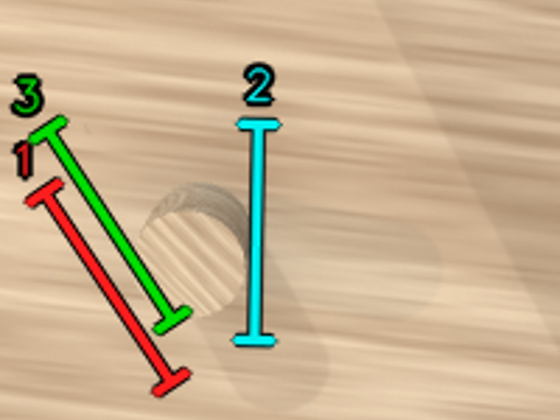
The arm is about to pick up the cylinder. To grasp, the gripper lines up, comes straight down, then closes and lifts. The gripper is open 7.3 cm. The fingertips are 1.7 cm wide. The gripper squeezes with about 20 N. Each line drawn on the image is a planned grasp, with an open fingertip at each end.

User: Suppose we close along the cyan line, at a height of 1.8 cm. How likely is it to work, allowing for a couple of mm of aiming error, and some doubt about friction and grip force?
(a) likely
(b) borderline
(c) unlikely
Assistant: c
